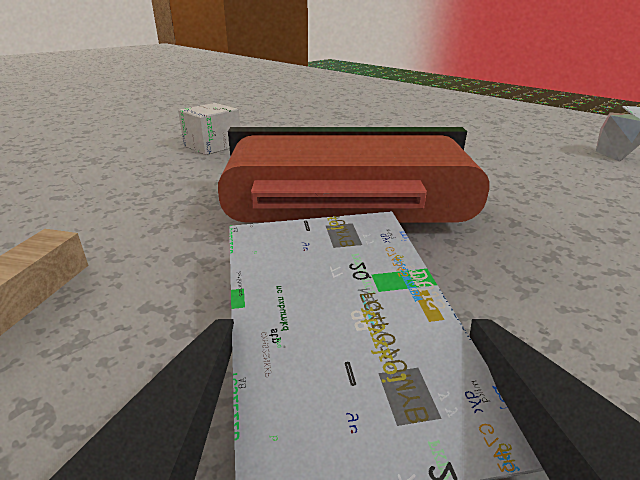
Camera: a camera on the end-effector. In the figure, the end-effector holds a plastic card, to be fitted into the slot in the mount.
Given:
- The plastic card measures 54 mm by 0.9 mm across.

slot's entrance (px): (338, 200)
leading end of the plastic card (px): (312, 219)
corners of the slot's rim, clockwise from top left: (256, 196), (420, 196), (419, 204), (257, 204)
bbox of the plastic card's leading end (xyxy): [233, 211, 387, 227]
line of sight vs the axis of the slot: 25°
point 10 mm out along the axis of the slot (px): (340, 213)
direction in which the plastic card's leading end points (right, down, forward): [-0.17, -0.58, 0.79]
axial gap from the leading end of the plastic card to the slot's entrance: 8.7 mm
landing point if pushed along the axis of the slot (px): (312, 207)
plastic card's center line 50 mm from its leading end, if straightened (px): (312, 321)
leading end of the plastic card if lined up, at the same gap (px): (340, 211)

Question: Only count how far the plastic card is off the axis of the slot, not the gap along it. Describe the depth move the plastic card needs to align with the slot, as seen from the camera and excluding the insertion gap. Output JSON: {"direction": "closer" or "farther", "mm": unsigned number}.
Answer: {"direction": "closer", "mm": 2.1}

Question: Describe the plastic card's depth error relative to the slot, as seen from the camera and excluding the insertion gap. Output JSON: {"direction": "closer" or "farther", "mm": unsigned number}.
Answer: {"direction": "farther", "mm": 2.1}

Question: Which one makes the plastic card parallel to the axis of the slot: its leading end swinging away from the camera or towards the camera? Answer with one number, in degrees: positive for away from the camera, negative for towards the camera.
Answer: 6

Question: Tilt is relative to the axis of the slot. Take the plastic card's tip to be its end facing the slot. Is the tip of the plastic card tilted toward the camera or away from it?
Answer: toward

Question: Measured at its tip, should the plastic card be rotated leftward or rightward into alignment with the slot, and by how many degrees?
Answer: Rightward, 10°

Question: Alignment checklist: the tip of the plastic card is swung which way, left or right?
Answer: left

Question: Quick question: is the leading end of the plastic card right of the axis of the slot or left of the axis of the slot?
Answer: left
